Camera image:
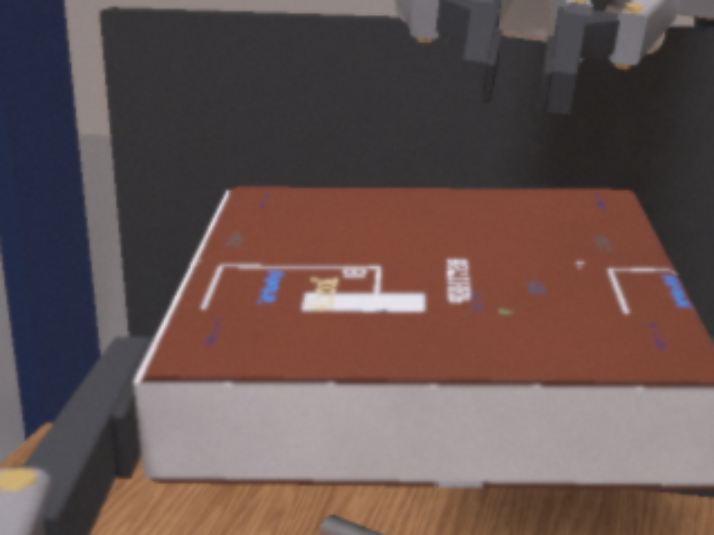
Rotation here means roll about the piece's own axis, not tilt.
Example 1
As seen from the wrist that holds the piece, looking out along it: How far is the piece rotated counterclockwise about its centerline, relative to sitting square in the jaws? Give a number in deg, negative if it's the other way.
0
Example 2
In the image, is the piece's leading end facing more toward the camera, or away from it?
away
